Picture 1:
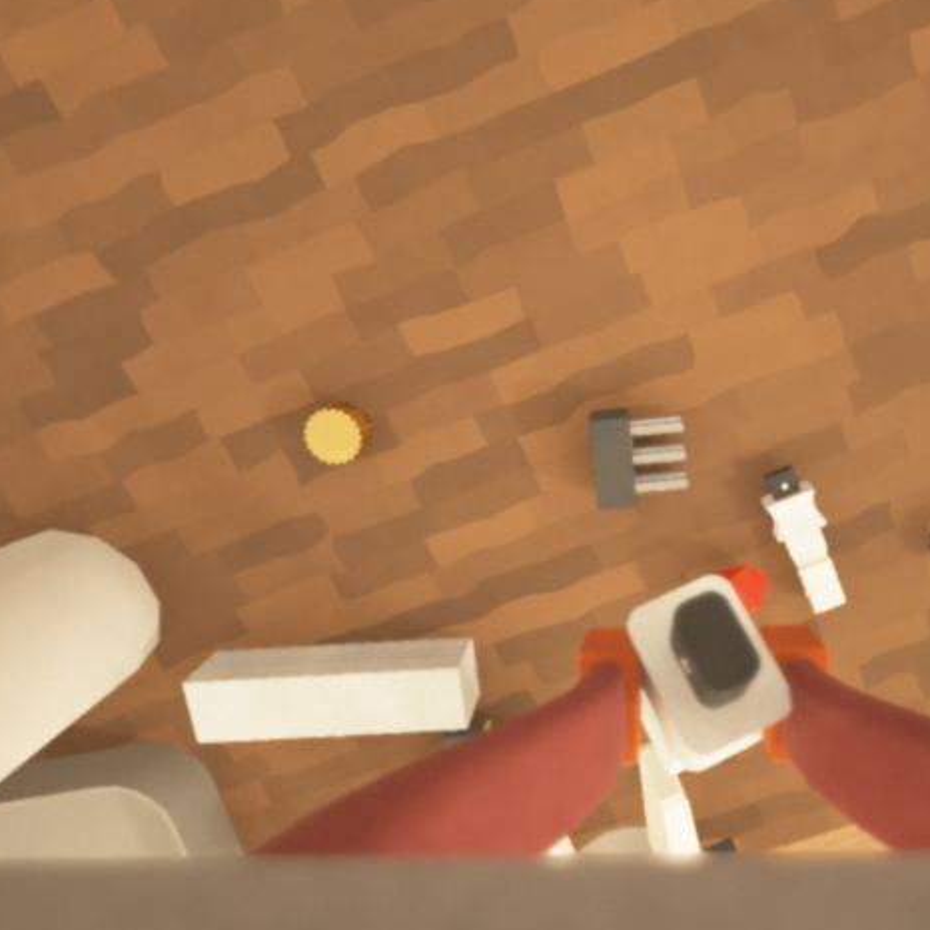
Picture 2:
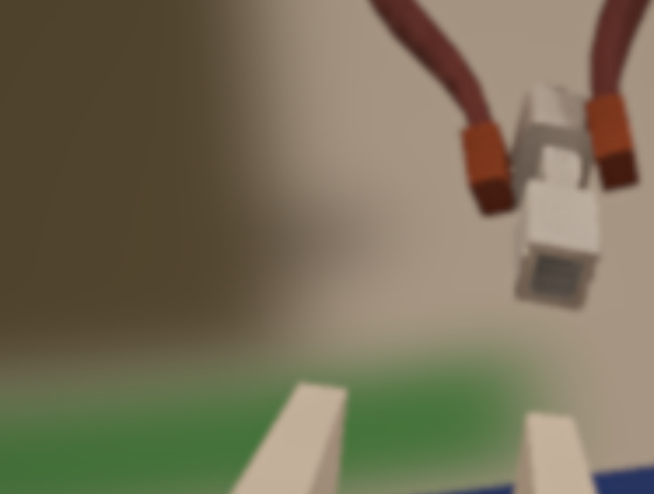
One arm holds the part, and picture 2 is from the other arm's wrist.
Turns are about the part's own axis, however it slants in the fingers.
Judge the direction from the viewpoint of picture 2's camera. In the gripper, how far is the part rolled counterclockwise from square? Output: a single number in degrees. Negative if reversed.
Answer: -26
